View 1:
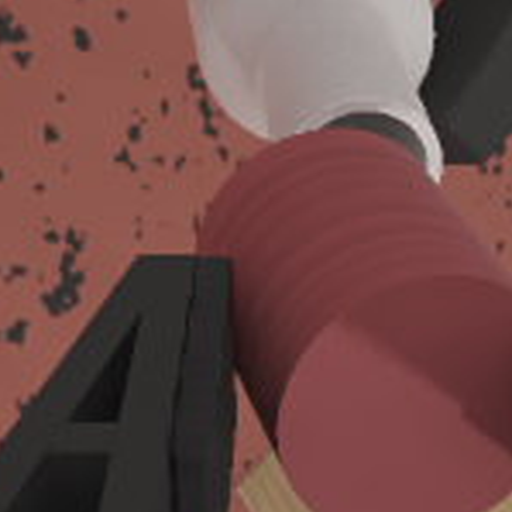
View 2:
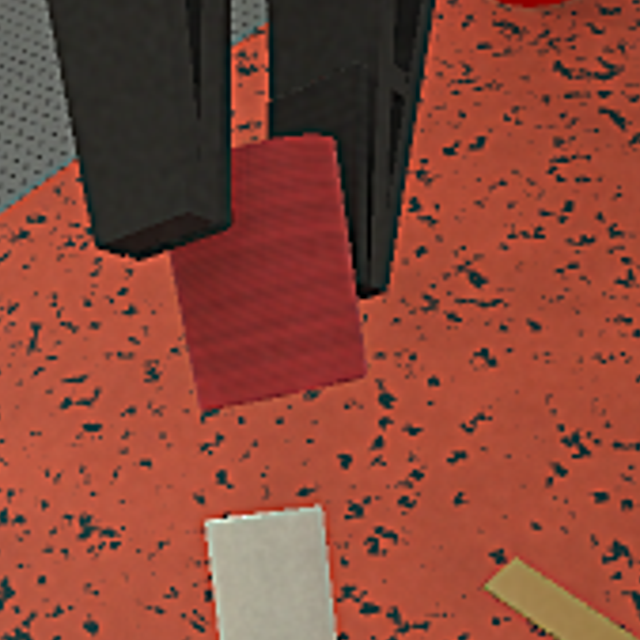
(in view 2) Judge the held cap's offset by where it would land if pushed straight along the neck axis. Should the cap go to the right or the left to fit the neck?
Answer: It should go to the left.
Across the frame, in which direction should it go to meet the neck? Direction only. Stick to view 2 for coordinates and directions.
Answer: left
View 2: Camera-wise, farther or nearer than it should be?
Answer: Farther
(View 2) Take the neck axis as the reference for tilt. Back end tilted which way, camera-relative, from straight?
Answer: Toward the camera.
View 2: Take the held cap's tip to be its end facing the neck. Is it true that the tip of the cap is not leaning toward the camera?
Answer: Yes
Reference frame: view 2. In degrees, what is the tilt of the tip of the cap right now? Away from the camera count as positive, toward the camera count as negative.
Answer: +7.8°
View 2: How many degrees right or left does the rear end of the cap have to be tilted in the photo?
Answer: 3.4° right.
